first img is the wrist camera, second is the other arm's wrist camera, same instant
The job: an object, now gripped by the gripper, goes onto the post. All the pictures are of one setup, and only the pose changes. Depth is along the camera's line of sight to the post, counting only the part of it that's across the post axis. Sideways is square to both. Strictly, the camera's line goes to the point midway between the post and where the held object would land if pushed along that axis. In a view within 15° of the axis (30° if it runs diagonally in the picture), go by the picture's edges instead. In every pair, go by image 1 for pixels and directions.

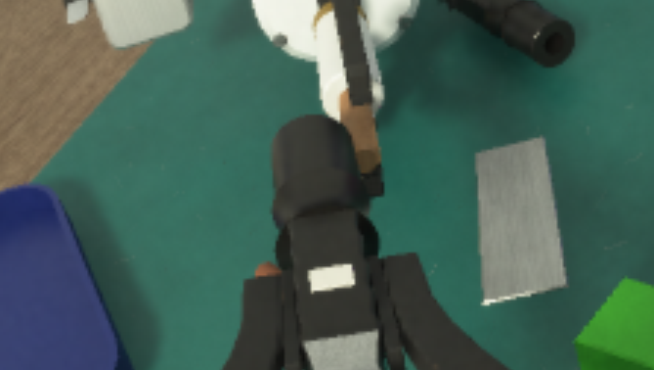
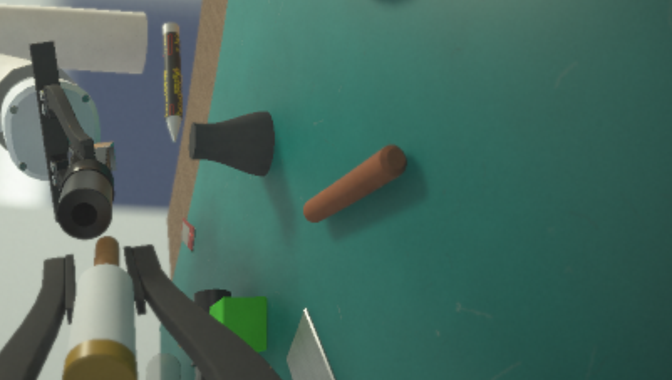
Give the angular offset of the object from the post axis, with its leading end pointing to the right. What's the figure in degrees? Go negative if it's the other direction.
-2
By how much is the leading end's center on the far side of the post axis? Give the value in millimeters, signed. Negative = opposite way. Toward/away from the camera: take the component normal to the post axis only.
-6.0

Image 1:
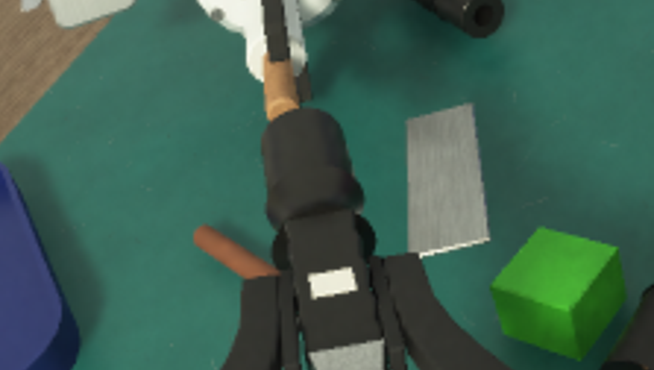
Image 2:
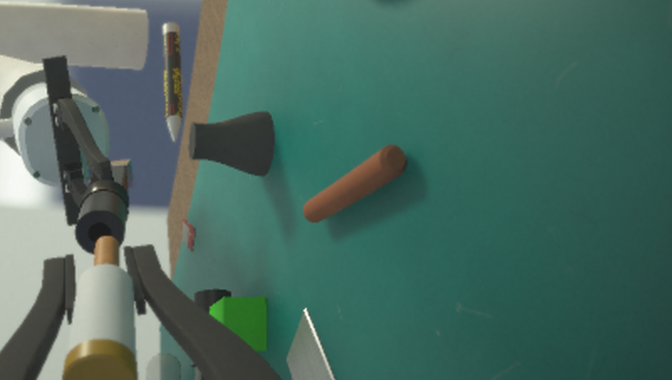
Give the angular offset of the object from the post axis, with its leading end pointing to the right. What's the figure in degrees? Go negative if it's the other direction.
-2
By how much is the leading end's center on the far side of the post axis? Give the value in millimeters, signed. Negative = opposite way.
-3.5

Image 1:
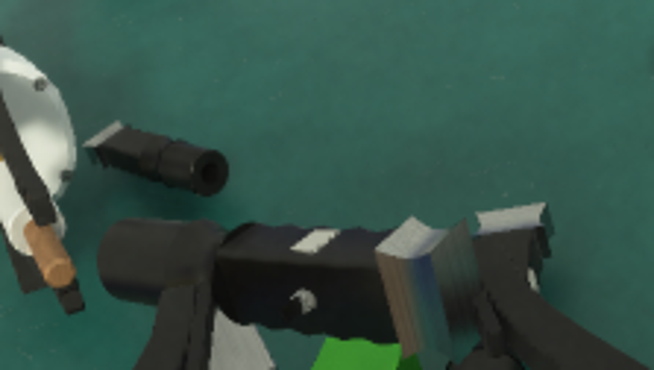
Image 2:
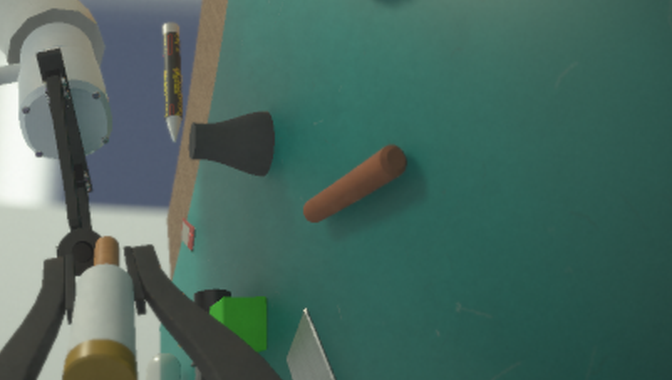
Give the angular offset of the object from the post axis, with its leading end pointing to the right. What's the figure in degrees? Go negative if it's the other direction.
-28
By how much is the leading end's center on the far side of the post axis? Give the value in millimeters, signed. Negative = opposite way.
-7.7
